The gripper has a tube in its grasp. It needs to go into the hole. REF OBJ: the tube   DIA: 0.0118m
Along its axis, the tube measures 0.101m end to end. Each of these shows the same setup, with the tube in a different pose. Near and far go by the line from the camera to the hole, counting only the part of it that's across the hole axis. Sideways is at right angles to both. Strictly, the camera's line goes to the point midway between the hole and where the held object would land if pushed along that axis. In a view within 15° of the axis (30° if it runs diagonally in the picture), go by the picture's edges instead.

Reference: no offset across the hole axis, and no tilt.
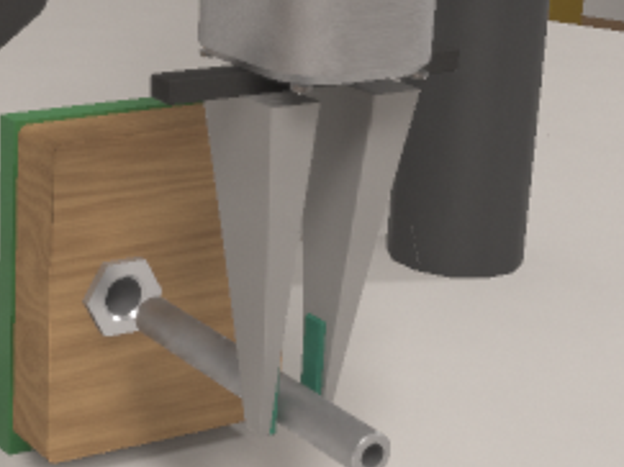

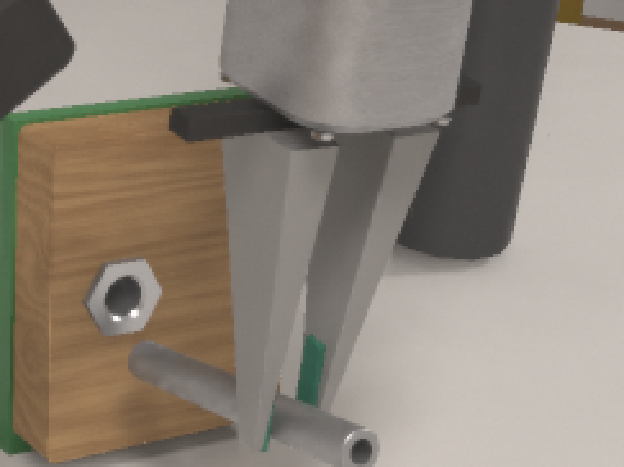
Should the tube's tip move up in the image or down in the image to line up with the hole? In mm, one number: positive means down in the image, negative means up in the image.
-12.1
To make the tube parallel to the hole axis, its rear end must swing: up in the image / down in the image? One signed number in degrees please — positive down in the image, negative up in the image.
+6

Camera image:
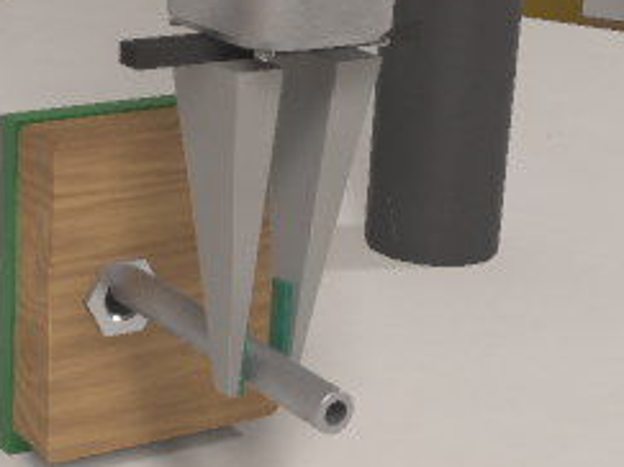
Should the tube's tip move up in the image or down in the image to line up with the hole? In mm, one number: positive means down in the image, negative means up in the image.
+4.0
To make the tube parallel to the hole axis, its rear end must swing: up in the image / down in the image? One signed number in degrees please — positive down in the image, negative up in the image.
0

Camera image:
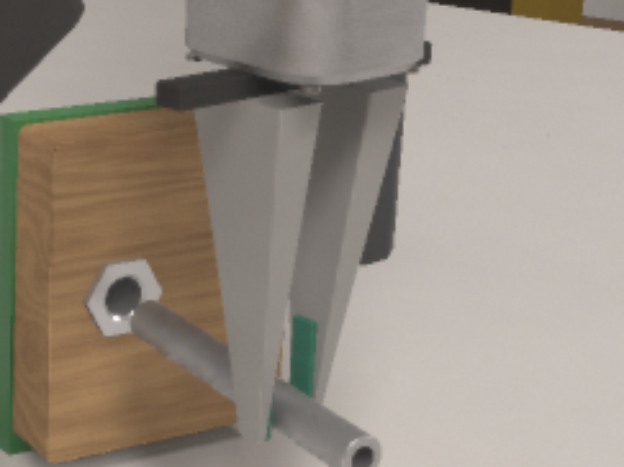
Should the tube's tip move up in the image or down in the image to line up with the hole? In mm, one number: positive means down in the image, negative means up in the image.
-1.7

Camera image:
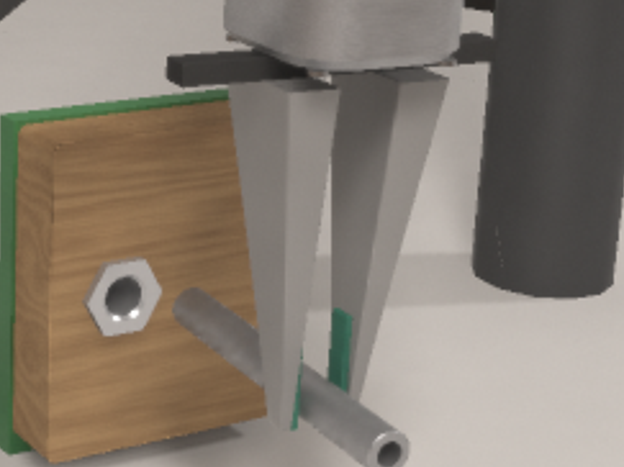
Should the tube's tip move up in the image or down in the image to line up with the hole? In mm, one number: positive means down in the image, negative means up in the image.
+8.0
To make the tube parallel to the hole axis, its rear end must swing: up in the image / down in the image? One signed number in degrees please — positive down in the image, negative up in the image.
-3

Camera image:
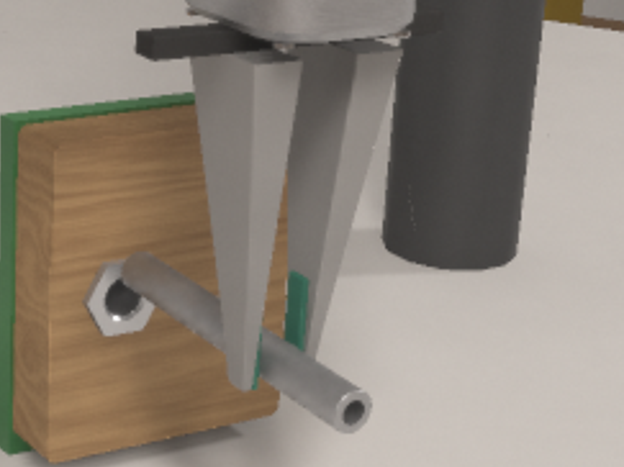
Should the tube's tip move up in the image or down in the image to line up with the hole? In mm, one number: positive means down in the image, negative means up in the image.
+9.2
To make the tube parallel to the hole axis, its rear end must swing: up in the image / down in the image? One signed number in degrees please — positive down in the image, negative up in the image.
-2

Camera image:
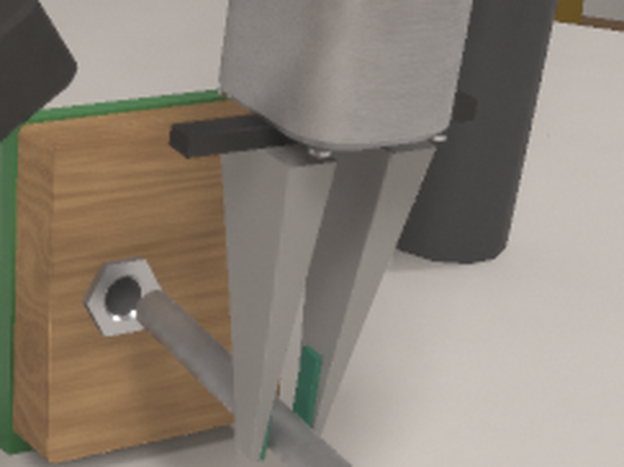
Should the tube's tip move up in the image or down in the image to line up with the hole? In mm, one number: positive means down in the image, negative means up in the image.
+1.9
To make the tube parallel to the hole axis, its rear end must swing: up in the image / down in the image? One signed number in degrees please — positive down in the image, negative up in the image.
-8

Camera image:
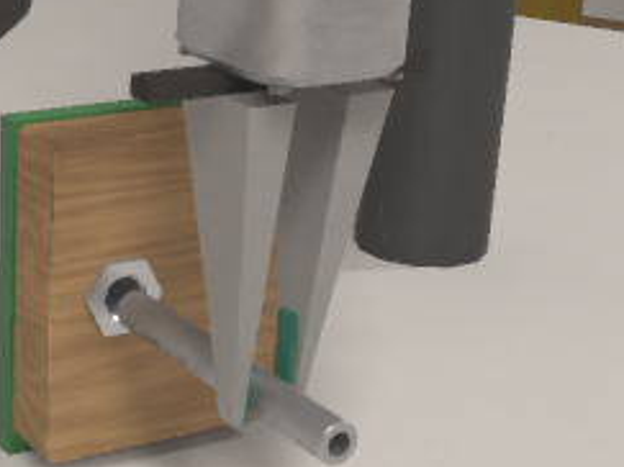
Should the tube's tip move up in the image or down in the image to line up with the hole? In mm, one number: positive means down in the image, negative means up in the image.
-1.4
